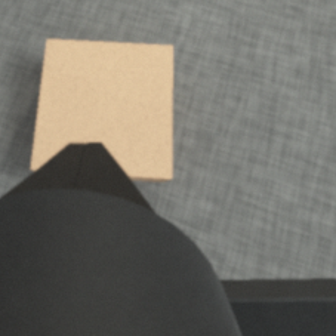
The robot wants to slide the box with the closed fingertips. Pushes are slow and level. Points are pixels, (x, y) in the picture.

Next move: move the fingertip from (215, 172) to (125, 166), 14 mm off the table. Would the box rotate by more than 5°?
Yes.

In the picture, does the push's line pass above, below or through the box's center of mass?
Below it

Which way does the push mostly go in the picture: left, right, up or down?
left
